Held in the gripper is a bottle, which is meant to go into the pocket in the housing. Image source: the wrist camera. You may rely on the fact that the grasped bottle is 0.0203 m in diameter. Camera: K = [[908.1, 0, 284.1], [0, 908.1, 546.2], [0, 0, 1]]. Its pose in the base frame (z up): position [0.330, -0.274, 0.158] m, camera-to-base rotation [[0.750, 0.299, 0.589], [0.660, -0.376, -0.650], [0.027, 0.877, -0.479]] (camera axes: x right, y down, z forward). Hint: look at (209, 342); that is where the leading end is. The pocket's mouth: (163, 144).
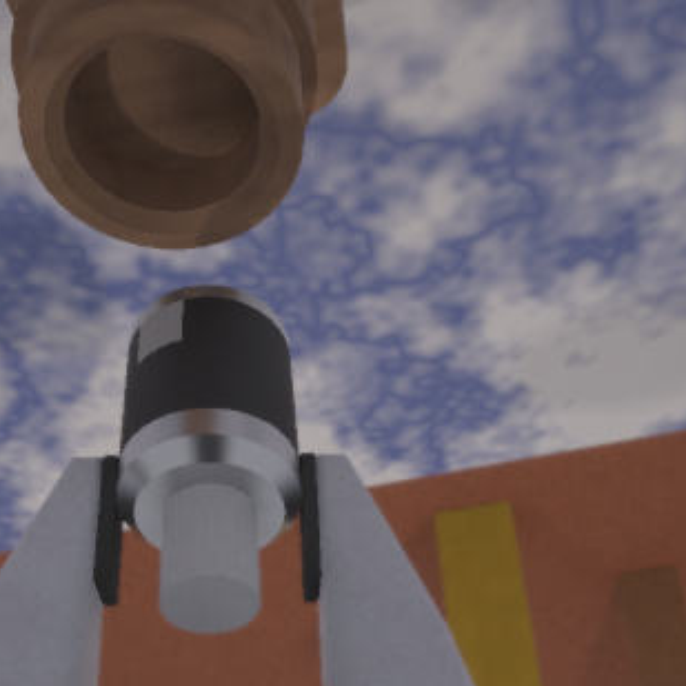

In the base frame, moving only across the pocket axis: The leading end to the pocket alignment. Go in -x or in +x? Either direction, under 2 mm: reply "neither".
-x
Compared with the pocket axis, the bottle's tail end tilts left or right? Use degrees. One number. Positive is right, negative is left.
0
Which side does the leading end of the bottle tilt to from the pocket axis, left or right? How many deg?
0°
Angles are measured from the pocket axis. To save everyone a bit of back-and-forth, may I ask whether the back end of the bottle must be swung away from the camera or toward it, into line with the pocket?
Away
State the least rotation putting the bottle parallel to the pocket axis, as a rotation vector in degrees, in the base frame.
[9, 6, 0]
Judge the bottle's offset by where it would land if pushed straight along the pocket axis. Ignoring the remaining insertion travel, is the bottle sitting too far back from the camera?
Yes.
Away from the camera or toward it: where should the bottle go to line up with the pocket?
Toward it
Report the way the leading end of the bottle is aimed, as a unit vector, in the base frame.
[0.10, -0.15, -0.98]
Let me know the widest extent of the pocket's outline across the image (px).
203 px
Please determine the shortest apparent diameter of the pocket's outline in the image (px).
170 px
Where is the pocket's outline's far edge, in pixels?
(163, 222)
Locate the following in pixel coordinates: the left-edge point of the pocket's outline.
(62, 135)
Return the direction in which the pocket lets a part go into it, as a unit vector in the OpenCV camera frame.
[-0.03, -0.88, 0.48]
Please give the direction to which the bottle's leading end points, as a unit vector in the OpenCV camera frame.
[-0.05, -0.78, 0.63]
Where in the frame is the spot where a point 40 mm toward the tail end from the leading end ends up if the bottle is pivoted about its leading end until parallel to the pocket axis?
(205, 628)
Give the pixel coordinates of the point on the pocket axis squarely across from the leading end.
(159, 217)
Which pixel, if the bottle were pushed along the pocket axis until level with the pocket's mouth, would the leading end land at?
(210, 274)
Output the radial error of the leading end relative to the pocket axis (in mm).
20.7 mm
